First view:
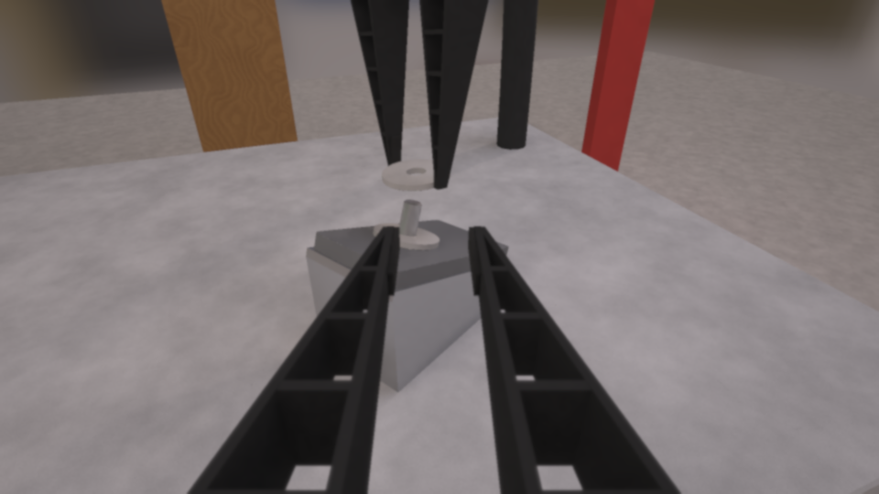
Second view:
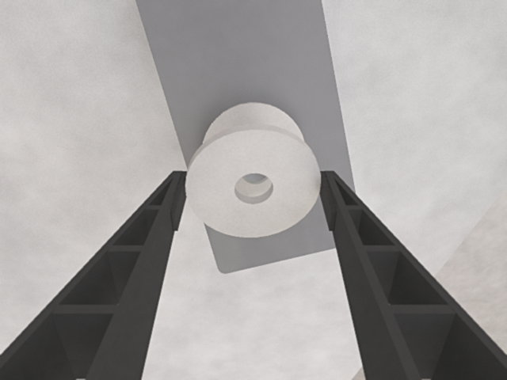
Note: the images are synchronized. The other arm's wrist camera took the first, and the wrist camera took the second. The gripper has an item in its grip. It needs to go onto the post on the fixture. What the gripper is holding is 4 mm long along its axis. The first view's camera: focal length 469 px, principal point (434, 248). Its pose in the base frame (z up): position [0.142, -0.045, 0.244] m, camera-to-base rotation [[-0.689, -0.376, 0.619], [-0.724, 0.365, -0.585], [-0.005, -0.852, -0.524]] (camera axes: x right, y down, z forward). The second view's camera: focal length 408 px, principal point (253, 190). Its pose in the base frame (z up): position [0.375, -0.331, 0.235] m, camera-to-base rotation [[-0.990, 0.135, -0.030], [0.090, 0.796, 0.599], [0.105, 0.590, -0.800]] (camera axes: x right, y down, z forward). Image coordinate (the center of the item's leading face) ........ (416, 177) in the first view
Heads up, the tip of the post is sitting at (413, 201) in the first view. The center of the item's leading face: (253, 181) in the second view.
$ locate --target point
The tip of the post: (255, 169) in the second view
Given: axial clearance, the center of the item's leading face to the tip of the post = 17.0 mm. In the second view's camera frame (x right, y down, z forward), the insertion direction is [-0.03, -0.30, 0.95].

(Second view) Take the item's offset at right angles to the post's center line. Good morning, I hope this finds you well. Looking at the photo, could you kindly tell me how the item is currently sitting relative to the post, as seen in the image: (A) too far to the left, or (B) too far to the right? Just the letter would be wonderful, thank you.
A
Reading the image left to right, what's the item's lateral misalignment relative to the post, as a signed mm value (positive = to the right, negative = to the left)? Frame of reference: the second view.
-1.5 mm
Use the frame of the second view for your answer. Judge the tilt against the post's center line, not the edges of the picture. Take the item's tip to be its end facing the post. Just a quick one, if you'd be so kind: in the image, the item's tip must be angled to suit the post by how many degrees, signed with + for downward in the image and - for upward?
+20.2°
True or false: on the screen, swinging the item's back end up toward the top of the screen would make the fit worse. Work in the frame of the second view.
False
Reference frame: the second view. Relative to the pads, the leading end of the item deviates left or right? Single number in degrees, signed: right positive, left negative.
-4.1
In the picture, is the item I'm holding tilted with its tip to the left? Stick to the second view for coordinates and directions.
Yes
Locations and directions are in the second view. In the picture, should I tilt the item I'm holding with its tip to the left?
No
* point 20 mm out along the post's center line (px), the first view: (418, 173)
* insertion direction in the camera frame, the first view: [-0.20, 0.94, 0.28]
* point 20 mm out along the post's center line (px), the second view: (257, 183)
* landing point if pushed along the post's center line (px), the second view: (251, 169)
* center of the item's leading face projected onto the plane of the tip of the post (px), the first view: (411, 200)
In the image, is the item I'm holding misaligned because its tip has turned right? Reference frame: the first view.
Yes
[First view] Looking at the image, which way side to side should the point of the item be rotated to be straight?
Left
